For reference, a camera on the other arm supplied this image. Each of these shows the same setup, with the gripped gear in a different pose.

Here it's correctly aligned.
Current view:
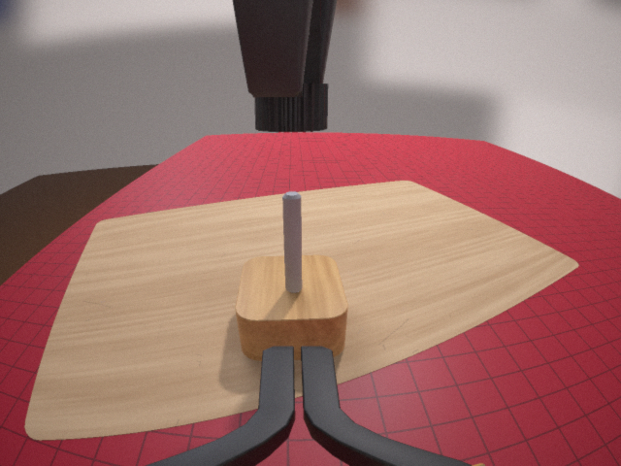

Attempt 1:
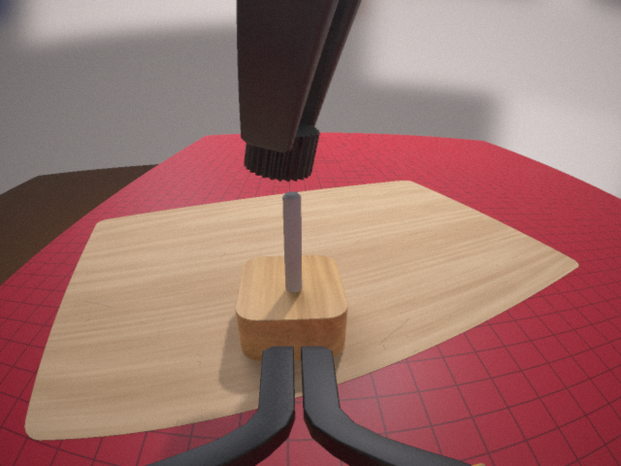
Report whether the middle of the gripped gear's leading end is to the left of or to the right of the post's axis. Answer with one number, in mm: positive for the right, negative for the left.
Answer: -5.2

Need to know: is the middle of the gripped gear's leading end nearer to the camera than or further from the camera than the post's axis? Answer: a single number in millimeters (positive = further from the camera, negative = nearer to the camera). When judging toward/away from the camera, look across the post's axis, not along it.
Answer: 2.1

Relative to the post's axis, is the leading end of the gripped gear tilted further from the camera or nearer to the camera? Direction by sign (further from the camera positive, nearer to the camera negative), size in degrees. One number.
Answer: 8

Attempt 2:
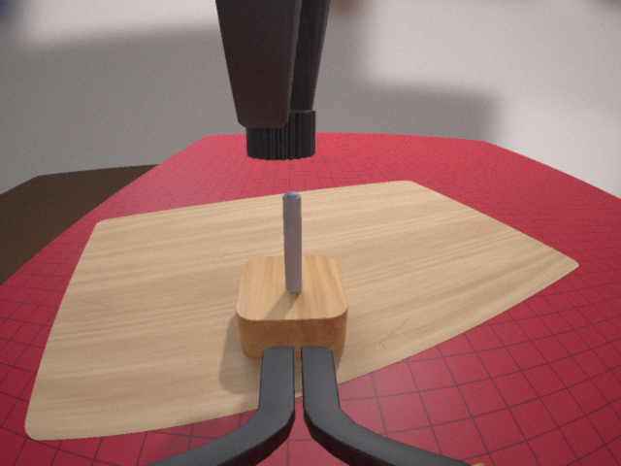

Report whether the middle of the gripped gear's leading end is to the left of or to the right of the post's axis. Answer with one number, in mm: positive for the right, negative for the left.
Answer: -3.9

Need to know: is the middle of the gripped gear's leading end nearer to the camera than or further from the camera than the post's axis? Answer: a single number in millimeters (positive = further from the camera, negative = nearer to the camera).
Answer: 4.1

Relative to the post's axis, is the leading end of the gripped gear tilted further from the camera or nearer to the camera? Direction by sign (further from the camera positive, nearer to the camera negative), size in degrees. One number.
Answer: 0
